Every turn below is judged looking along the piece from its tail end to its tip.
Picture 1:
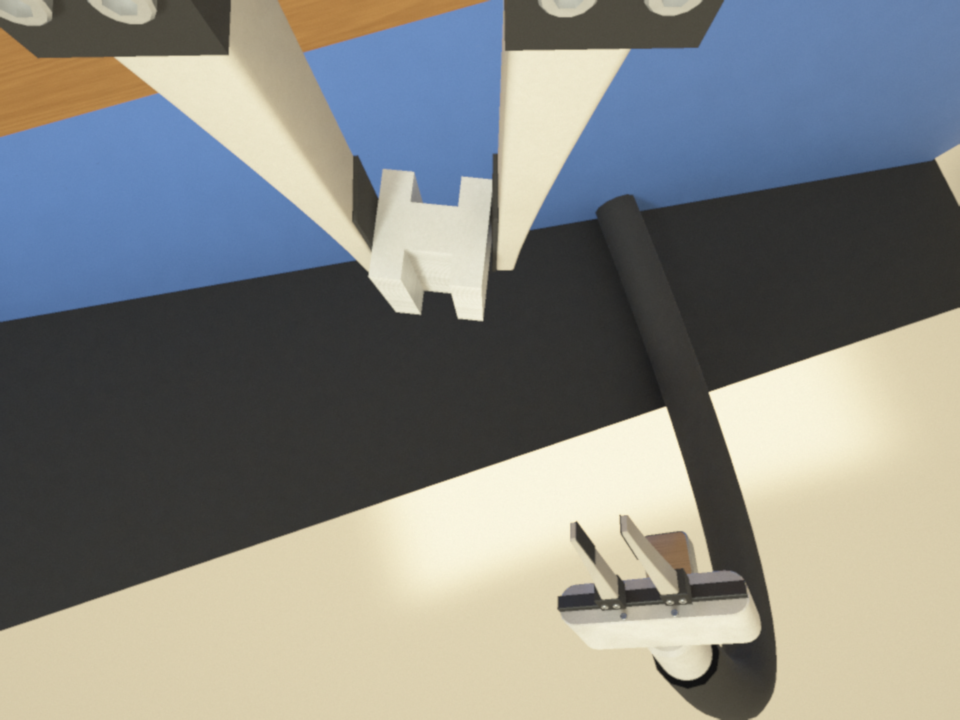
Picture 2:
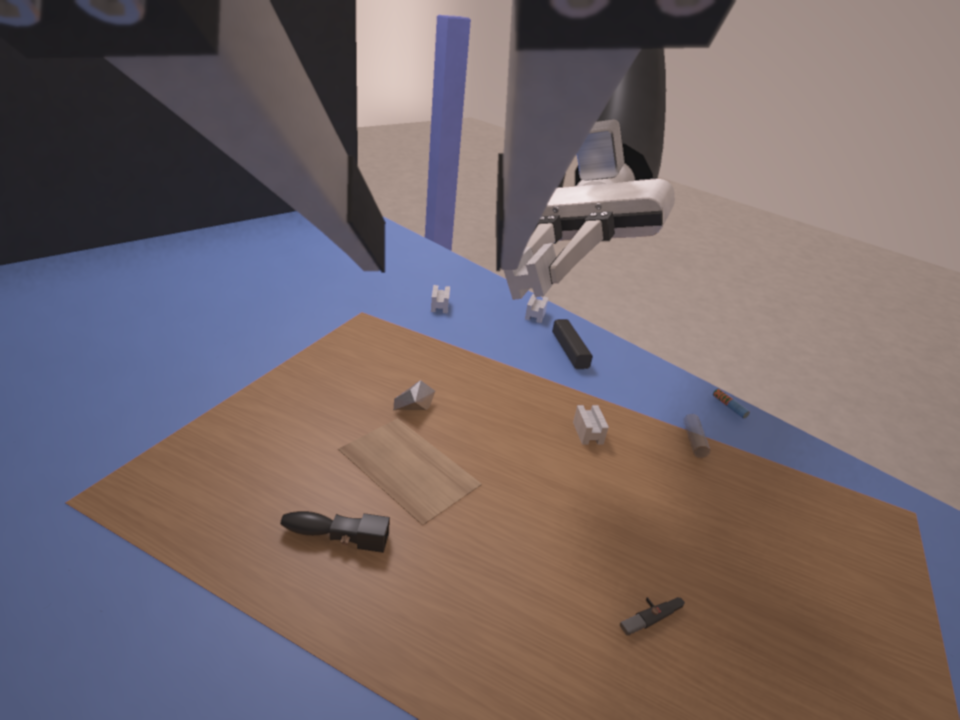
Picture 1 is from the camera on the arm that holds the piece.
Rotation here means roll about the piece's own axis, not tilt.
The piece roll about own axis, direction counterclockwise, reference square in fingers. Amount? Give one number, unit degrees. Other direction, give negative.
-7
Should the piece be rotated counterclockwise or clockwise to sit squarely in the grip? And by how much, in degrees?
Counterclockwise, 7 degrees
